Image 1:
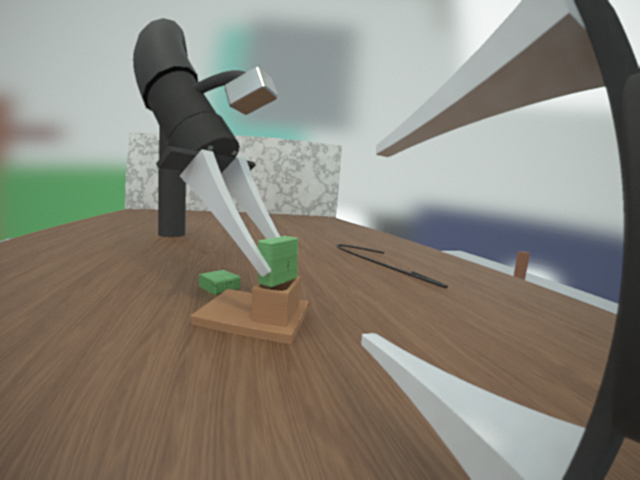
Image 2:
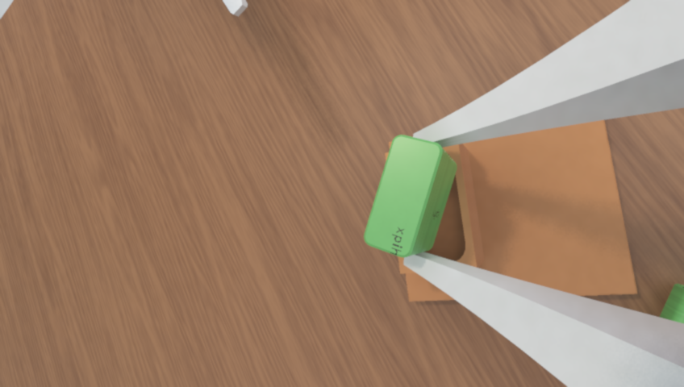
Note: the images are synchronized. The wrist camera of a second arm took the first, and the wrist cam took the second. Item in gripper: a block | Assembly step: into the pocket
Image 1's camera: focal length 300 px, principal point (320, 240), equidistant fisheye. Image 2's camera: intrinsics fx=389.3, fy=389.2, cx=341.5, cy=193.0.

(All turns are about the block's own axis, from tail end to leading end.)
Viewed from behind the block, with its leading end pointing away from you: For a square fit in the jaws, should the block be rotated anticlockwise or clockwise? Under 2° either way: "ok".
Anticlockwise
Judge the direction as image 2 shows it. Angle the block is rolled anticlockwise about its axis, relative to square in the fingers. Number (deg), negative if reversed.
-13
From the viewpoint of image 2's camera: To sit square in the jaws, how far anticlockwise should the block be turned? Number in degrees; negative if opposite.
13
